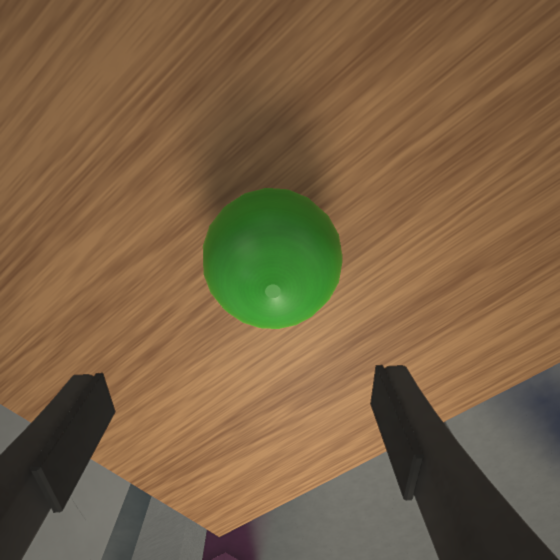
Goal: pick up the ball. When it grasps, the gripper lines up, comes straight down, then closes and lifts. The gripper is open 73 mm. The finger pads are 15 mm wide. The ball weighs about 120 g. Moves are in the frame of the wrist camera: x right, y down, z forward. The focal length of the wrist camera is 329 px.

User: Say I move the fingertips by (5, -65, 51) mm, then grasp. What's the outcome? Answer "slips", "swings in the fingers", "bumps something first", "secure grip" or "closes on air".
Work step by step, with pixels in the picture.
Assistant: Open fingertips: (183, 200) and (351, 197)
Their height above the table: 54 mm
Way in: clear.
The fingers overlap it by 5 mm from their tips.
They meet a corner or a slope.
That's too steep for friction to hold.
Answer: slips

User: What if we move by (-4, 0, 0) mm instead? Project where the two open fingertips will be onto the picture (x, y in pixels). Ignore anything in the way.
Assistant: (97, 392) and (359, 384)

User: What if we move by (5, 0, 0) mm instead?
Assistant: (128, 392) and (389, 384)

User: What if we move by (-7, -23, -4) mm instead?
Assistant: (78, 311) and (351, 304)

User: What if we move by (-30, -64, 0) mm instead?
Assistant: (3, 161) and (266, 155)

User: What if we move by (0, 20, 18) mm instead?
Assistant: (138, 432) and (356, 425)
